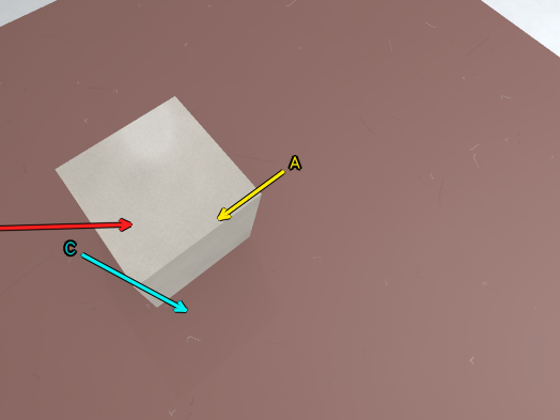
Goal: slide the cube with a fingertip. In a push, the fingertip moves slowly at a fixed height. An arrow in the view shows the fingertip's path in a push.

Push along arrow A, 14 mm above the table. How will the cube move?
It slides, and turns clockwise by about 30° (seen from above).
